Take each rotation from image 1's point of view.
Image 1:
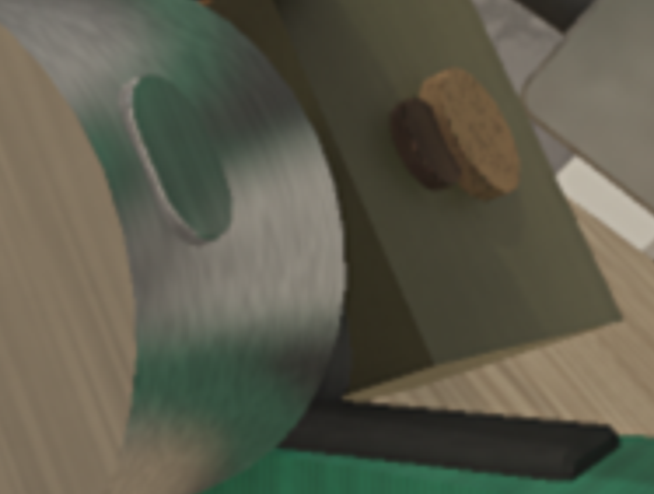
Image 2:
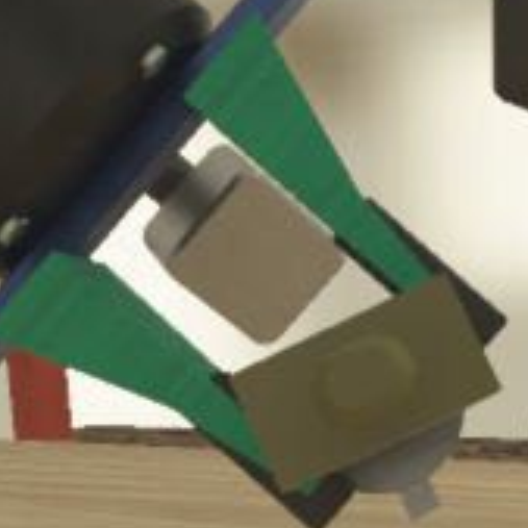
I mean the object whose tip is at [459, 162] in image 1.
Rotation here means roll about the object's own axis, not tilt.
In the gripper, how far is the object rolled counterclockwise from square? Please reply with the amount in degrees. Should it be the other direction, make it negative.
+23
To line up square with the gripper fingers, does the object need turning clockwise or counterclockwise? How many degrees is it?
clockwise, 23 deg
